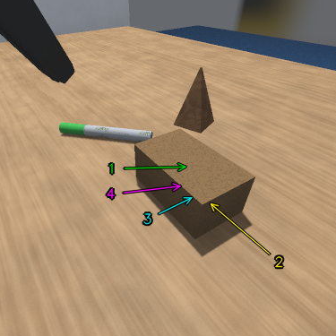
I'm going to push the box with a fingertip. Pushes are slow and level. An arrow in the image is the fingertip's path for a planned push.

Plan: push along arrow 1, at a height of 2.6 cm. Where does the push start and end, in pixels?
From (124, 168) to (185, 166)

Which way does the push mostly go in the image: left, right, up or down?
right

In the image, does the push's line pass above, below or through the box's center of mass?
Above it

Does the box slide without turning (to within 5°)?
No.
